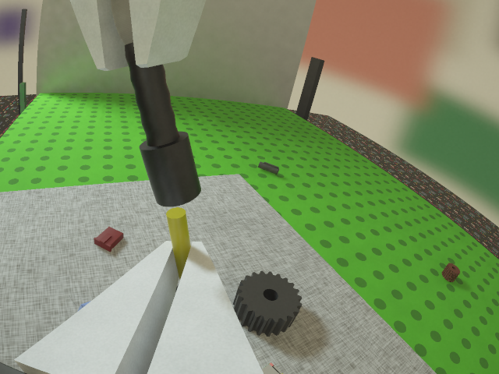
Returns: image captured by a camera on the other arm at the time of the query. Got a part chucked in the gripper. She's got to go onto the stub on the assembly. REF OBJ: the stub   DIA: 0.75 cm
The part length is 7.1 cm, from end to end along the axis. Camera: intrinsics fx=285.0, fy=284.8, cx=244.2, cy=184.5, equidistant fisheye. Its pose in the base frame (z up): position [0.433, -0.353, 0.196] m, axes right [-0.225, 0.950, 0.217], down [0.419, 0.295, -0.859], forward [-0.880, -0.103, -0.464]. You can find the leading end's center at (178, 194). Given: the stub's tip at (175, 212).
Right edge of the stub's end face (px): (185, 211)
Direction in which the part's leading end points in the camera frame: [0.15, 0.88, 0.46]
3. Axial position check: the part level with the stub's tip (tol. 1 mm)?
No
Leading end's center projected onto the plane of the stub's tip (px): (182, 222)
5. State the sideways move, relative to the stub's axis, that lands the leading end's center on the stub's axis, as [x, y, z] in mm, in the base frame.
[-5.0, -4.9, -0.8]
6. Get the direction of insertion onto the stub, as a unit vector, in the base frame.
[-0.06, 0.22, -0.97]
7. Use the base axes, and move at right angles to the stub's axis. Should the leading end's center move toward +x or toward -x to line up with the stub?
-x
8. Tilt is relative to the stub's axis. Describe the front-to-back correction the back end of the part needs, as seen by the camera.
Leaning toward the camera
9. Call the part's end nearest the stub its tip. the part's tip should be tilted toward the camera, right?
no
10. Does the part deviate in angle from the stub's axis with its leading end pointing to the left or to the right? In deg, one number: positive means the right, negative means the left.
8
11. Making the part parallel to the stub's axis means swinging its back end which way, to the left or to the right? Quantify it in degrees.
Right, 8°
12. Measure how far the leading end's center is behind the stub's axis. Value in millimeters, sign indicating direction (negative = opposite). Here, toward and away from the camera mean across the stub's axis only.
-6.8
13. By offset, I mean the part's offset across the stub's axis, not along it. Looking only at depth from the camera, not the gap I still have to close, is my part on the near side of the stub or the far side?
It's on the near side.
